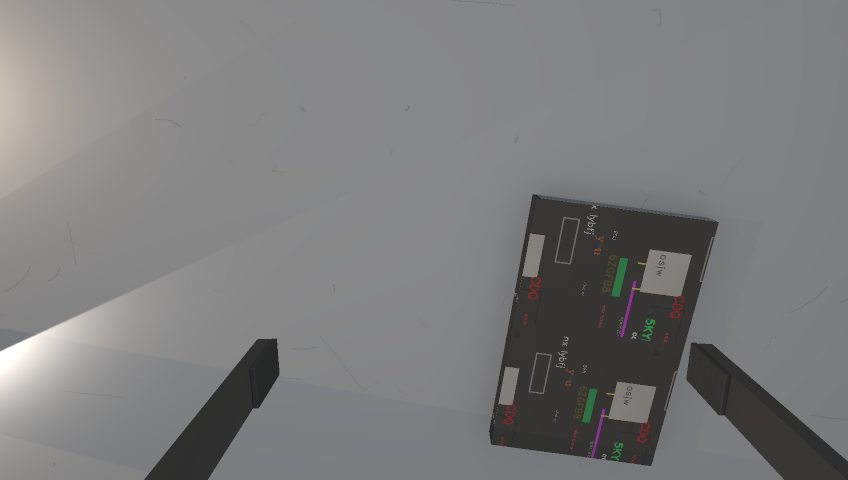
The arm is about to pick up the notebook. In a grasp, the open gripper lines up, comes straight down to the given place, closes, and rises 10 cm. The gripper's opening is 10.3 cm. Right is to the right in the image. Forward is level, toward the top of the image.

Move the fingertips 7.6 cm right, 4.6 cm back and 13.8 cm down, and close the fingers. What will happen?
It's held firmly, and lifts cleanly.

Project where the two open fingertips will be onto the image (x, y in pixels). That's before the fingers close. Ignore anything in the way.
(505, 317) and (702, 319)
